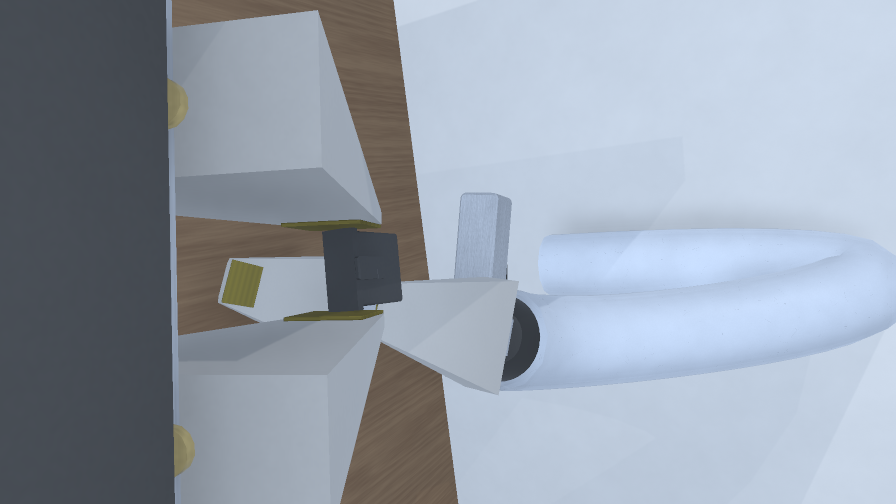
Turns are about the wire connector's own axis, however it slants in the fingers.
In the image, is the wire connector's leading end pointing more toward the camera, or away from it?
Away

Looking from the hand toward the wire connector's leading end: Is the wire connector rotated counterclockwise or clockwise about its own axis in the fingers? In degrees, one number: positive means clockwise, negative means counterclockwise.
-4
